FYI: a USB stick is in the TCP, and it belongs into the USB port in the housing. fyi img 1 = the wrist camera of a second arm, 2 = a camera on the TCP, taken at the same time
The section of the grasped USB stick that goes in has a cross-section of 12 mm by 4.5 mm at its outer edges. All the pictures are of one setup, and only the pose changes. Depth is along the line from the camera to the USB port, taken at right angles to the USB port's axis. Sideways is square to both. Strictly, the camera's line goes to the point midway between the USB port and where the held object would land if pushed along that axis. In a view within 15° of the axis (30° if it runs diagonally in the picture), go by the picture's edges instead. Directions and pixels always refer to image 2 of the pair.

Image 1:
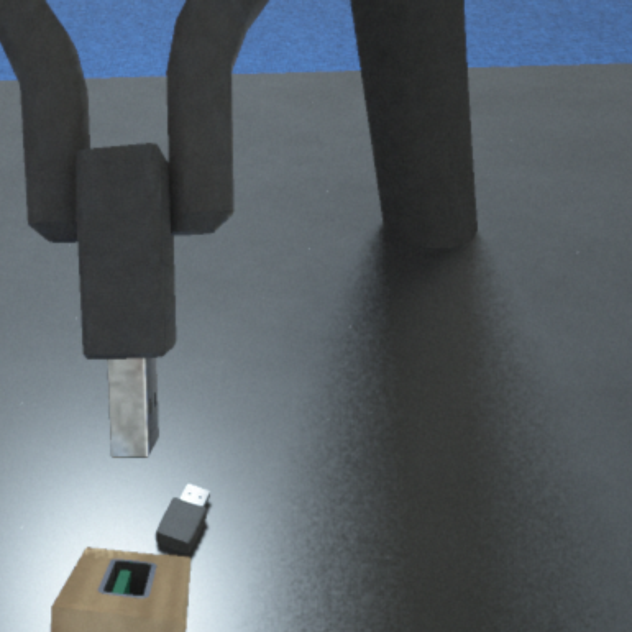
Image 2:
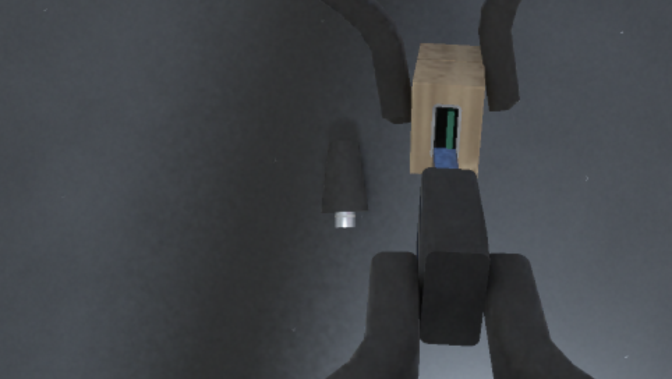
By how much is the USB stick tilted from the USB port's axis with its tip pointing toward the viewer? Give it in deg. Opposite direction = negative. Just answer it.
-3
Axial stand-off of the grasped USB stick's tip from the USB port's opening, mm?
16.9 mm

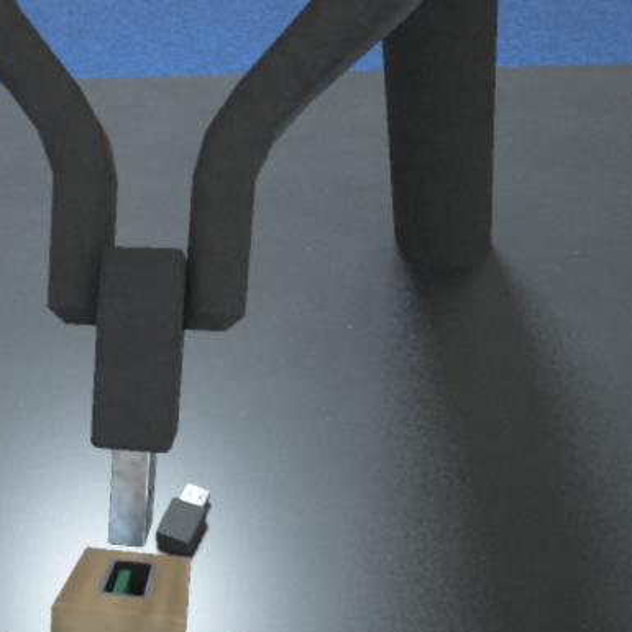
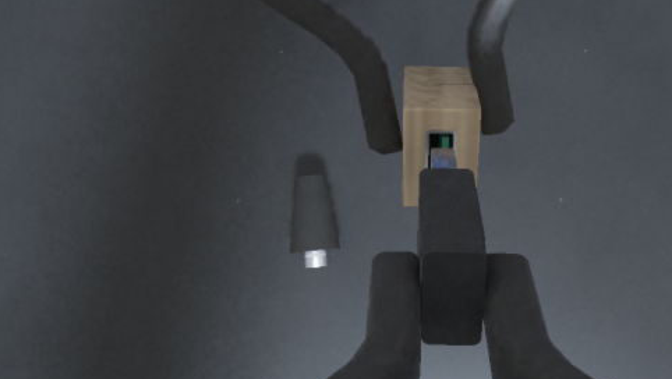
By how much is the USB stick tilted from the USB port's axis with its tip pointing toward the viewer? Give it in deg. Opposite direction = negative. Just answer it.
0
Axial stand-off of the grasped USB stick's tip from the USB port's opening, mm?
5.9 mm

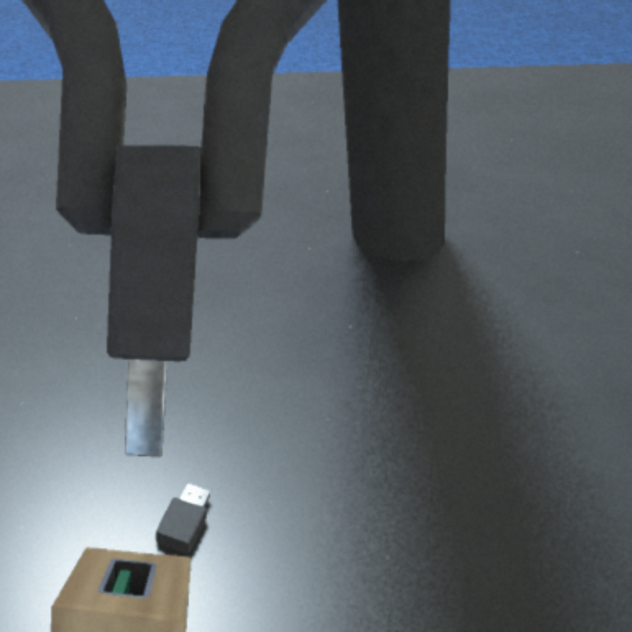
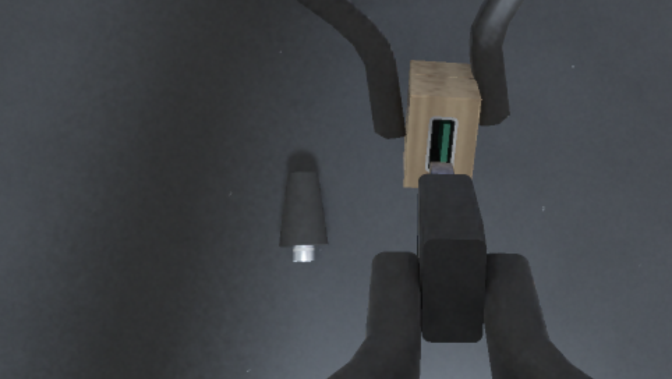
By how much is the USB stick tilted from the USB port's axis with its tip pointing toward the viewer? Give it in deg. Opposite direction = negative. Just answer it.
-6
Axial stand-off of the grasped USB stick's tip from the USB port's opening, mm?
17.3 mm

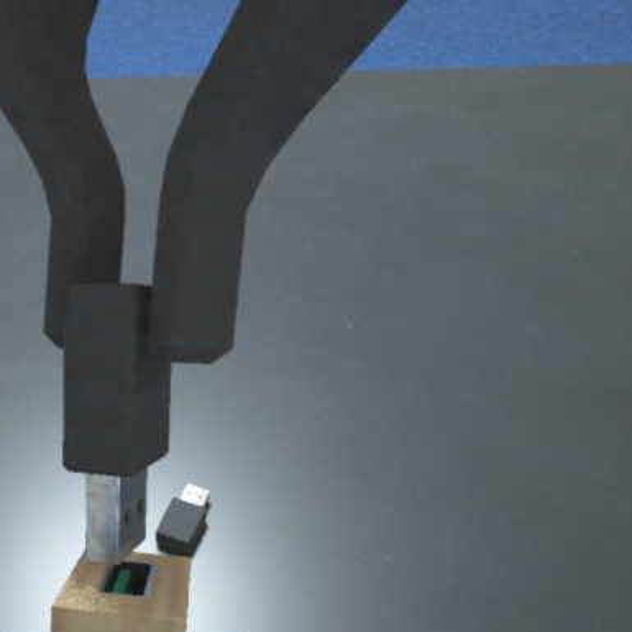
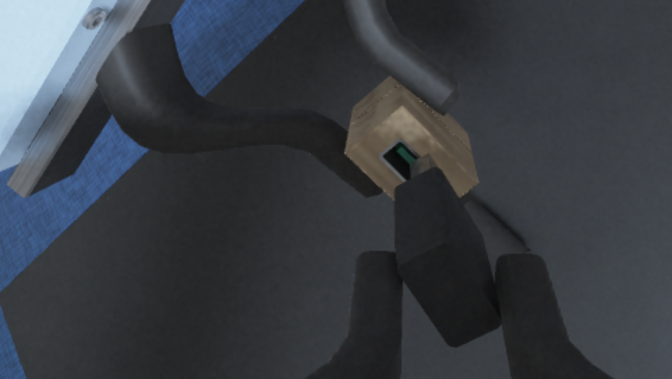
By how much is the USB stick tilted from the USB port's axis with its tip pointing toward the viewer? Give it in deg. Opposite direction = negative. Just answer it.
-2
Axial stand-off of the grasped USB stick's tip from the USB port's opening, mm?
2.1 mm

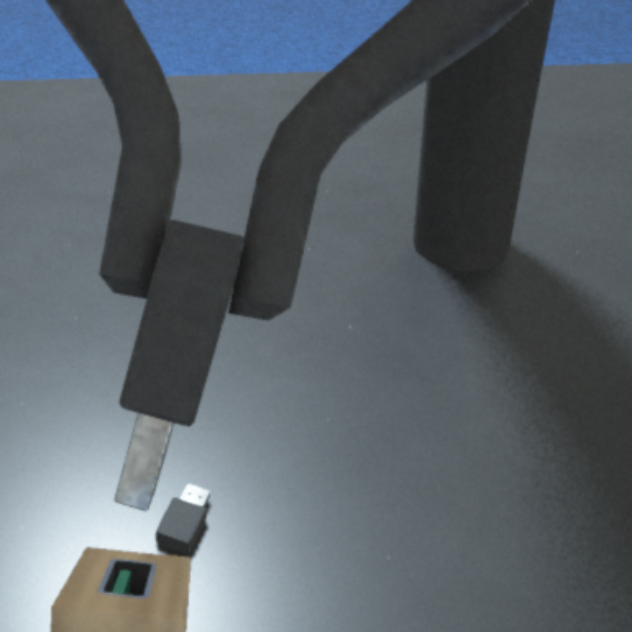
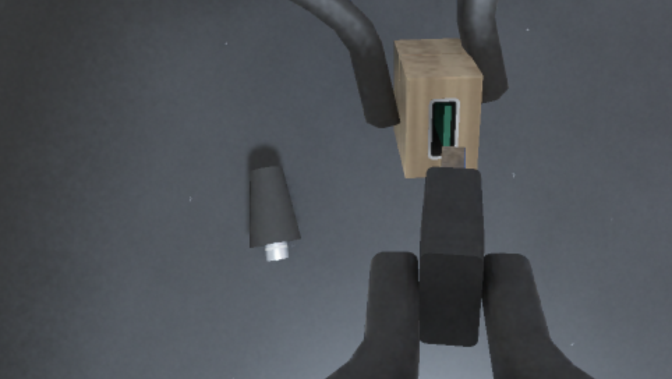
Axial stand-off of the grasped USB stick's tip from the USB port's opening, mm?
9.4 mm

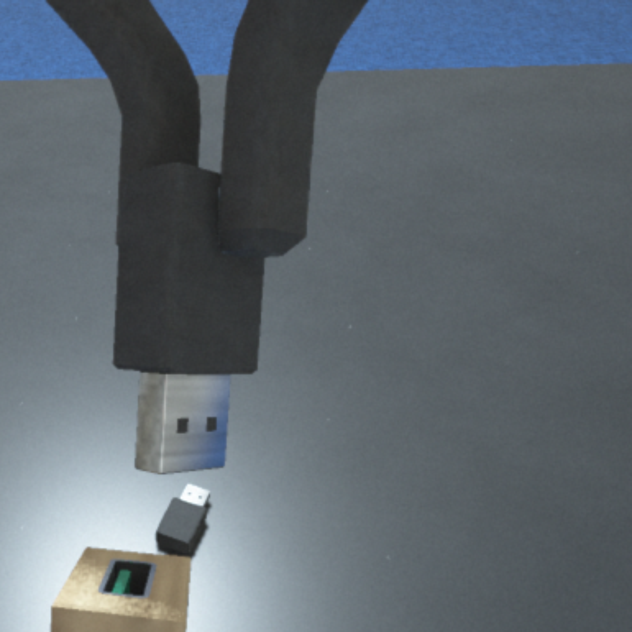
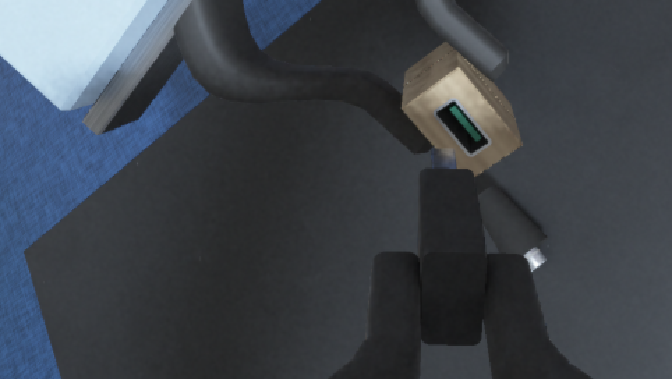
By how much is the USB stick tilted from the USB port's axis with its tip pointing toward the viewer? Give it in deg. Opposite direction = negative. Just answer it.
1
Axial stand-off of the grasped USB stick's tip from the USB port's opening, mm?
14.8 mm
